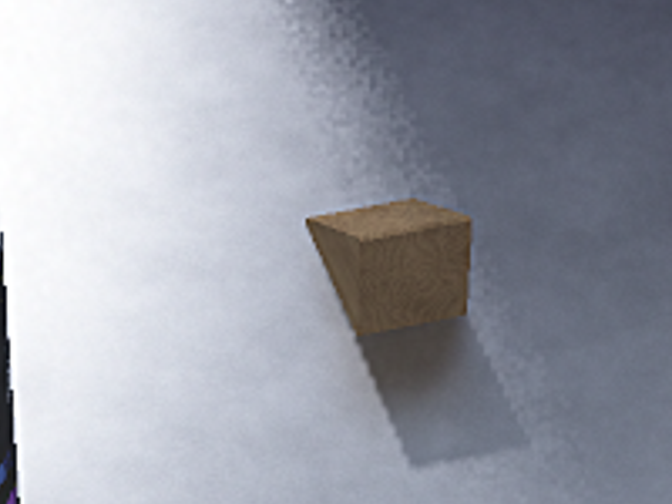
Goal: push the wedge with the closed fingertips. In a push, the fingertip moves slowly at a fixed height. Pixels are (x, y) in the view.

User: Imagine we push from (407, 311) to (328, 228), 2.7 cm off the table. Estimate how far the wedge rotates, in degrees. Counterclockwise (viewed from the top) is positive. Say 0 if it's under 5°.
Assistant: -41
